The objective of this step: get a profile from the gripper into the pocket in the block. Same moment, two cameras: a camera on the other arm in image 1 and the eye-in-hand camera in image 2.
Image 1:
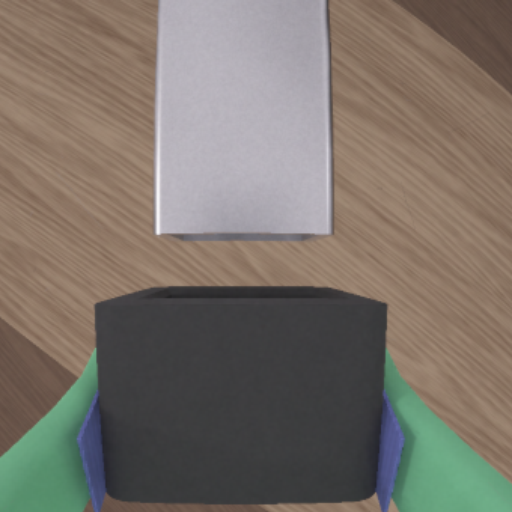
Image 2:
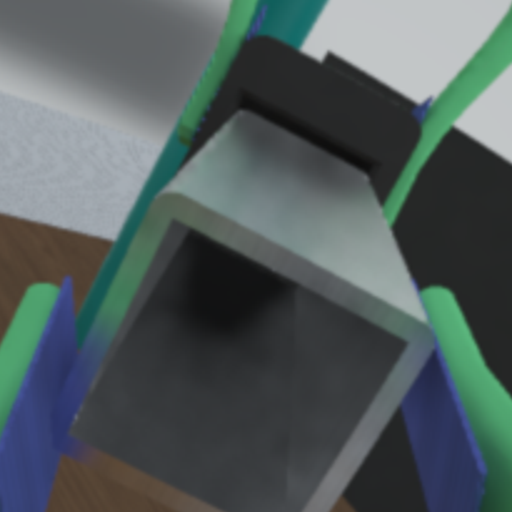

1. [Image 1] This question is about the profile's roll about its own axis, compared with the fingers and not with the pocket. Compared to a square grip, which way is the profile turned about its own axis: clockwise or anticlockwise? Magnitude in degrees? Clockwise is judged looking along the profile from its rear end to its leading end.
clockwise, 27°
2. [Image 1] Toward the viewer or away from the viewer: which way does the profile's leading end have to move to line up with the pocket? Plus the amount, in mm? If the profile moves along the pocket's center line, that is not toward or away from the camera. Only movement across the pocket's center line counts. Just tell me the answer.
toward, 0.6 mm
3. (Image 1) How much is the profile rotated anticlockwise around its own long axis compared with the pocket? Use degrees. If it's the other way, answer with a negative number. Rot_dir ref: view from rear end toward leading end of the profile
0
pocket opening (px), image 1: (243, 292)
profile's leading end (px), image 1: (243, 237)
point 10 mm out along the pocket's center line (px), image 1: (243, 239)
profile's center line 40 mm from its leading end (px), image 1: (243, 41)
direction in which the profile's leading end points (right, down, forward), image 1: [0.00, 0.98, 0.18]
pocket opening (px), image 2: (273, 195)
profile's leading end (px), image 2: (271, 207)
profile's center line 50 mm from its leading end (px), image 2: (257, 271)
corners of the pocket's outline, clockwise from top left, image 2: (242, 95), (374, 165), (303, 291), (176, 224)
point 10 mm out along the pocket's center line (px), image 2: (272, 203)
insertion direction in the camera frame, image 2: [0.08, -0.33, 0.94]
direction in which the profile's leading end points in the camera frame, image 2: [0.08, -0.32, 0.94]
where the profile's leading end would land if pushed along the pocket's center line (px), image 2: (272, 197)
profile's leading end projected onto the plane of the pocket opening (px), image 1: (243, 291)
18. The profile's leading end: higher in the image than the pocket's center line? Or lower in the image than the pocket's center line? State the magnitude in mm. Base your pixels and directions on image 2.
lower, 0.6 mm
